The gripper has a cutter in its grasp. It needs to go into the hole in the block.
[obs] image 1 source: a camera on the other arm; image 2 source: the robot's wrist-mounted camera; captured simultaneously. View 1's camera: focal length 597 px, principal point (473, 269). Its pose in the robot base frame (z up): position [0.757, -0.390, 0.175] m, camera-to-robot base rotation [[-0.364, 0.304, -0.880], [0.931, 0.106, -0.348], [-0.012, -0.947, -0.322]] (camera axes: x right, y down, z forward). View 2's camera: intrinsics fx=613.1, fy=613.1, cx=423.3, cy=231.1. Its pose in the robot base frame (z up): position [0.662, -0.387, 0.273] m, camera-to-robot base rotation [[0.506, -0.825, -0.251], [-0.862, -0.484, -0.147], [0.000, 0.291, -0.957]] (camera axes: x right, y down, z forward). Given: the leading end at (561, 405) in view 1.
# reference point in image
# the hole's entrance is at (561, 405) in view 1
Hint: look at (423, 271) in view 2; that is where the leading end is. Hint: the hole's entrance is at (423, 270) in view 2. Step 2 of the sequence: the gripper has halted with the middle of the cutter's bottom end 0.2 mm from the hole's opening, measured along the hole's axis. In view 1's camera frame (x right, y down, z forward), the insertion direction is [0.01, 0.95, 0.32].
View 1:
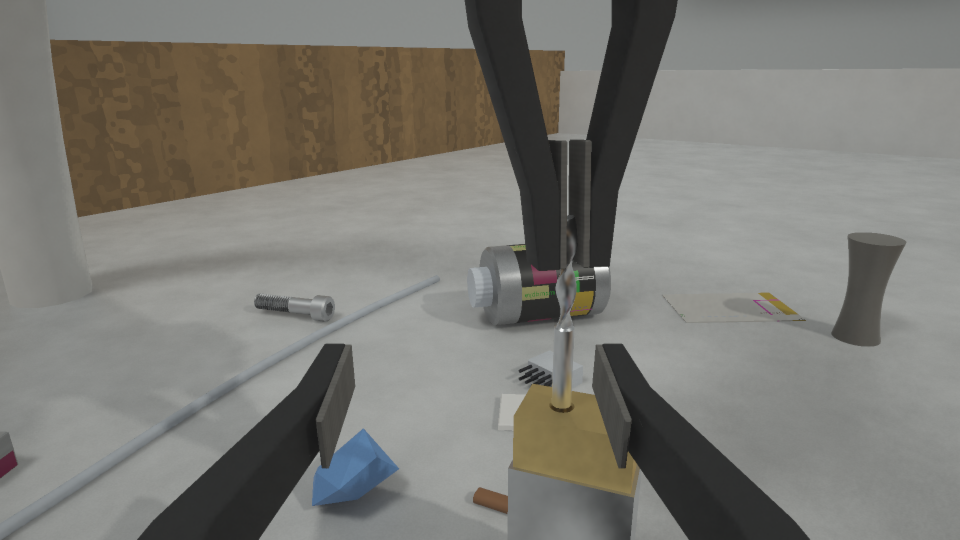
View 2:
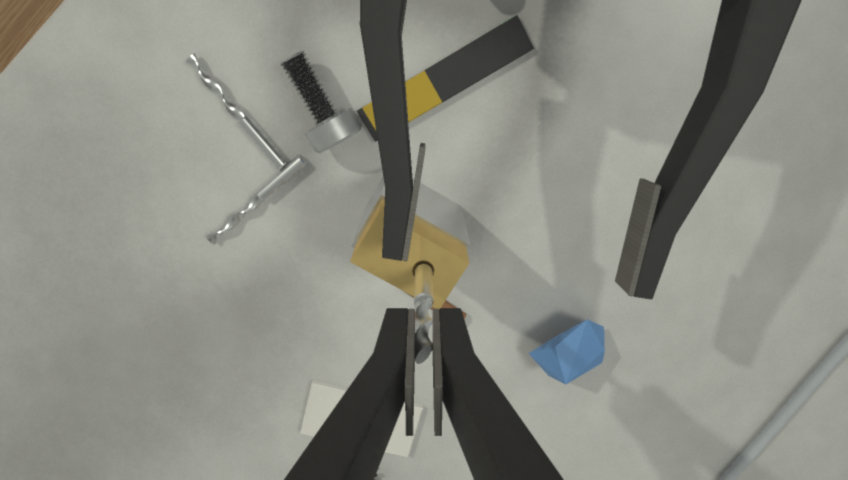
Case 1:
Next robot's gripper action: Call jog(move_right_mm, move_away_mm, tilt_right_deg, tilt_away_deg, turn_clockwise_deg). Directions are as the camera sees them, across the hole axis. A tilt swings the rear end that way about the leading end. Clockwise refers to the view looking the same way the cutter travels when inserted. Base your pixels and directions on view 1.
jog(0.2, -0.2, 0, 0, 0)
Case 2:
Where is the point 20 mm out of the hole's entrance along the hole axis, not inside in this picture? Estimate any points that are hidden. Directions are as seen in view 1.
(564, 346)
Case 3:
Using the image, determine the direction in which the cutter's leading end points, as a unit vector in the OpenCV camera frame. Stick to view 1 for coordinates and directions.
[0.01, 0.95, 0.32]
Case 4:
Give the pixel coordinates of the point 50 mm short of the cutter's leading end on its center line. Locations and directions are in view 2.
(423, 338)
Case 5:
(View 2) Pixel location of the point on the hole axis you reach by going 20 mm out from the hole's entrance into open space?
(423, 293)
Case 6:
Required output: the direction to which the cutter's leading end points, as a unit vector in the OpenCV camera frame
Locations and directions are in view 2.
[0.00, -0.29, 0.96]
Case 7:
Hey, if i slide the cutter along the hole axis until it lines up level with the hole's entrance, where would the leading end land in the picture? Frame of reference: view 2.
(423, 271)
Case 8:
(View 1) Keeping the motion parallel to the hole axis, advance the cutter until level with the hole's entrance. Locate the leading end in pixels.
(561, 405)
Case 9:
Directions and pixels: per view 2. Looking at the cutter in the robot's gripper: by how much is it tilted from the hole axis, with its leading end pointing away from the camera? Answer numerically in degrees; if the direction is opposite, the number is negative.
0.1
